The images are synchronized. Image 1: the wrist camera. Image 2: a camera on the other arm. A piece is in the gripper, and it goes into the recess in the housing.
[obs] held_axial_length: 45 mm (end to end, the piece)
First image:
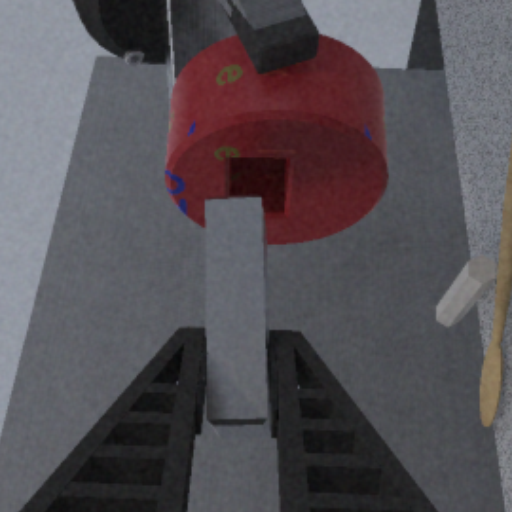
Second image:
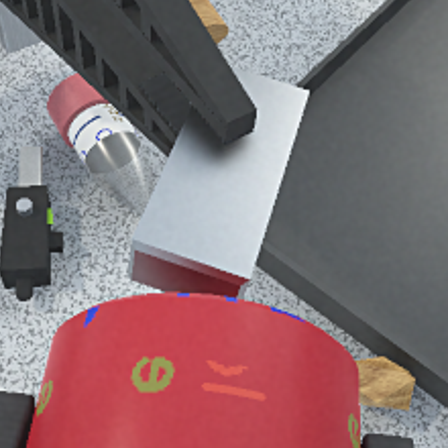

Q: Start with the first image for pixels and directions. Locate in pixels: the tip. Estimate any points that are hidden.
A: (237, 212)

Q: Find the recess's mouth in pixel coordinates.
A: (258, 189)

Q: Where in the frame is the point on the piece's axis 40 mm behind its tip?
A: (240, 406)

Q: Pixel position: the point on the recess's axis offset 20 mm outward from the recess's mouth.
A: (256, 270)

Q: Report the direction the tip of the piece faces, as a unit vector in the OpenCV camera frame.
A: [0.00, -0.96, 0.27]

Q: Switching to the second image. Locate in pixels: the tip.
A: (183, 283)

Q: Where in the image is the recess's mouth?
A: (208, 354)

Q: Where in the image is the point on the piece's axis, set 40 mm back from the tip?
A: (249, 110)

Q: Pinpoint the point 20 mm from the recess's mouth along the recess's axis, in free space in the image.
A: (220, 243)

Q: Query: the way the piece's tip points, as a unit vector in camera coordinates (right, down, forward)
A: [-0.29, 0.73, -0.62]

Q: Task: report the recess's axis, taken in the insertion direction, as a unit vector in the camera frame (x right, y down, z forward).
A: [-0.10, 0.79, -0.60]

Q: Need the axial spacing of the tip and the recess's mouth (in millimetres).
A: 9.3 mm

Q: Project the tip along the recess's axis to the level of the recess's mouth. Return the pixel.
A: (176, 338)

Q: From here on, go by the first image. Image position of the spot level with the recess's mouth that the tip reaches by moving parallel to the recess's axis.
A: (238, 175)

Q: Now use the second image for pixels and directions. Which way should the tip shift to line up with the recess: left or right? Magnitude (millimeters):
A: right, 5.0 mm

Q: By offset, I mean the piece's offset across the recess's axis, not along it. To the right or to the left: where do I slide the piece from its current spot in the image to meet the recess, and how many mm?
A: To the right, 5.0 mm

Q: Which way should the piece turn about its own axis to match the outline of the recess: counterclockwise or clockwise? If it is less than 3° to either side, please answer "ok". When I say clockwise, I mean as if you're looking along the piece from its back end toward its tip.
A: clockwise

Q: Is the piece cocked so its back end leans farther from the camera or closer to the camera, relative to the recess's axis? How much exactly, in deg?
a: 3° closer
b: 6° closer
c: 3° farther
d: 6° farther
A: c

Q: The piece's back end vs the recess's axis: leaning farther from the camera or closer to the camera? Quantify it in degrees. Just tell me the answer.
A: farther, 3°

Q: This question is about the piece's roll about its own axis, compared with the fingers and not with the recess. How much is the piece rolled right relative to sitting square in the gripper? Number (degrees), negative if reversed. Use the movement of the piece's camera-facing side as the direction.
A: +5

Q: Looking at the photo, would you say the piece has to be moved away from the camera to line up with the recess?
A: Yes

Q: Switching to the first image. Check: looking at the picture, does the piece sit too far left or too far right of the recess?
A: Too far left

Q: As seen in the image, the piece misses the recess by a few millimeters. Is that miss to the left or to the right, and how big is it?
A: To the left, 4.2 mm

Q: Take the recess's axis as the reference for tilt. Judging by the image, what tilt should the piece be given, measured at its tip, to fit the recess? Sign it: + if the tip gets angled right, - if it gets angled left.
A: 3°

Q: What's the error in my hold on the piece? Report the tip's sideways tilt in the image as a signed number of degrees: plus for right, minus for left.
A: -3°
